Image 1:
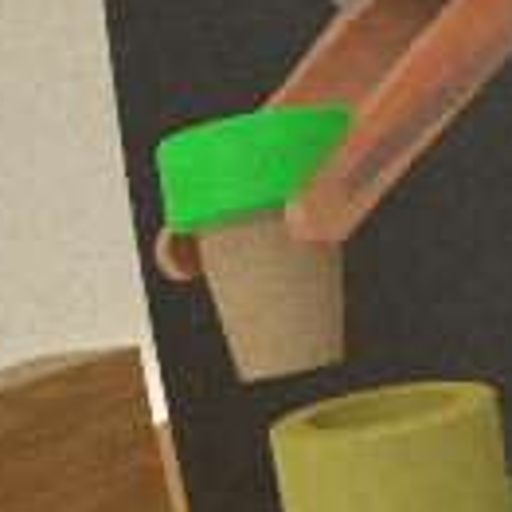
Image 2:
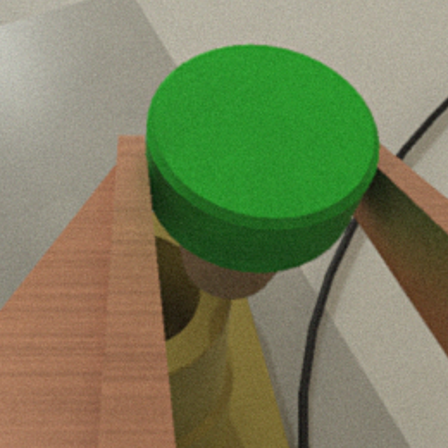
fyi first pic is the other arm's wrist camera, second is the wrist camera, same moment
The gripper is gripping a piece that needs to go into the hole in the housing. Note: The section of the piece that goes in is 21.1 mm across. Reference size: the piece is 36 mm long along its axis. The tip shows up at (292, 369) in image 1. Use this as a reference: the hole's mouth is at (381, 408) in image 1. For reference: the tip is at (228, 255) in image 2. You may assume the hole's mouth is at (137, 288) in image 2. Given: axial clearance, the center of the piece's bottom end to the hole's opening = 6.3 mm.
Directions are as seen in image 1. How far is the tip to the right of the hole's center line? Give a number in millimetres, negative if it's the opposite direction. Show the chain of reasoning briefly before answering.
Tip at (292, 369), hole at (381, 408)
Gap along the axis ≈ 6.3 mm
Pushed straight in, it lands at (299, 410)
Its miss has a component of 80.9 px to the left
Scale that way ≈ 6.82 px/mm
Offset = 80.9 / 6.82 = 11.9 mm
Answer: -11.9
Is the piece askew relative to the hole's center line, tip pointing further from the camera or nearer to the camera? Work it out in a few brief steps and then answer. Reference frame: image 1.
If it were straight, the piece would be seen about 82° from end-on
It's seen about 87° from end-on
Its top leans 87 - 82 = 5° further from the camera, so its tip points nearer to the camera
Answer: nearer
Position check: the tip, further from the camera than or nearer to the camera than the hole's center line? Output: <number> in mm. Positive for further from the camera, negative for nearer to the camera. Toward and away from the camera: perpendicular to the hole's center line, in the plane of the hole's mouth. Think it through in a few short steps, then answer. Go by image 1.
Image 1: tip at (292, 369), hole at (381, 408)
Image 2: tip at (228, 255), hole at (137, 288)
Let g be the gap along the axis, d the offset away from image 1's camera, and s the offset to the right in image 1
s ≈ -11.9 mm
In image 1 it looks 8.1 mm out along the axis: 0.98 g + 0.19 d + 0.01 s = 8.1
In image 2 it looks 3.4 mm out along the axis: 0.46 g - 0.64 d - 0.61 s = 3.4
Solving: g = 6.3 mm, d = 10.6 mm
Answer: 10.6
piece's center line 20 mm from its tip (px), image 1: (270, 235)
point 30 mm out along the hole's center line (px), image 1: (349, 197)
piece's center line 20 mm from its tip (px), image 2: (245, 192)
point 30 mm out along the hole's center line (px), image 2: (125, 189)
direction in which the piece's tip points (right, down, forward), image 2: [0.00, 0.57, 0.82]
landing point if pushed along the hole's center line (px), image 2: (226, 273)
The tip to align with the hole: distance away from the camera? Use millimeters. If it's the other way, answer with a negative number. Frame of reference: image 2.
-2.7
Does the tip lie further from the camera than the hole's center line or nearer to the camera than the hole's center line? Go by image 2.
further
